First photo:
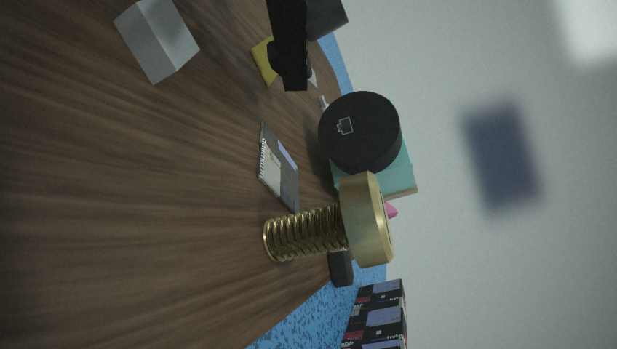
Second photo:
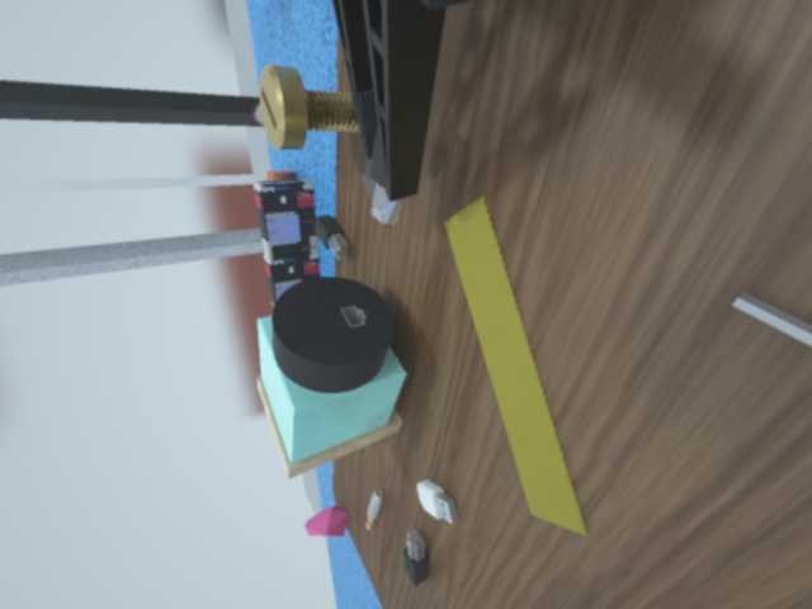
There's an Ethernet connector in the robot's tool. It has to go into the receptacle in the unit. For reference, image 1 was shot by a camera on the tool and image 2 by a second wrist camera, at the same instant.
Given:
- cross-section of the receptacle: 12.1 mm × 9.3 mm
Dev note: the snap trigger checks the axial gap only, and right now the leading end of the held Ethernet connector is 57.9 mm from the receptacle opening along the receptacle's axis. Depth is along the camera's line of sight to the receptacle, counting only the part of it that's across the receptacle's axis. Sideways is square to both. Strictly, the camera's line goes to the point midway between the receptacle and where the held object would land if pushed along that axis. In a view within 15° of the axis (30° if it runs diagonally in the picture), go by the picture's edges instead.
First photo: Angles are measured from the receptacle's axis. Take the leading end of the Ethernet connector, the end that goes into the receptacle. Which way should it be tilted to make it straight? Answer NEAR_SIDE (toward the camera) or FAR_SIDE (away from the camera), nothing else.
NEAR_SIDE
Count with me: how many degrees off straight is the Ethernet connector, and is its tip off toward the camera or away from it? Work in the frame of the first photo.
8 degrees, away from the camera.
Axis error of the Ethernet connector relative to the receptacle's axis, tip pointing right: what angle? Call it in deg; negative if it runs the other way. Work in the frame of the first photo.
7
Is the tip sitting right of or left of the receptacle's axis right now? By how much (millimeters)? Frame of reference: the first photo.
5 mm left
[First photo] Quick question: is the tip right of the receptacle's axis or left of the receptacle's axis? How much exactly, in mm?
5 mm left
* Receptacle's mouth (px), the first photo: (345, 125)
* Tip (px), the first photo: (310, 81)
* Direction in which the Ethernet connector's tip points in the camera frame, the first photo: [0.41, 0.15, 0.90]
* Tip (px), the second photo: (383, 219)
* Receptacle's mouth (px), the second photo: (353, 316)
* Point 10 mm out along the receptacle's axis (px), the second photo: (355, 302)
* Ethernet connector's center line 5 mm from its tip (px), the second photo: (385, 207)
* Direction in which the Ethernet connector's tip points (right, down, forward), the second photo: [-0.22, 0.82, 0.53]
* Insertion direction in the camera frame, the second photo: [-0.22, 0.70, 0.68]
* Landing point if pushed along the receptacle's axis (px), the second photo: (363, 314)
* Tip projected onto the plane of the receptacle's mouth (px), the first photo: (338, 127)
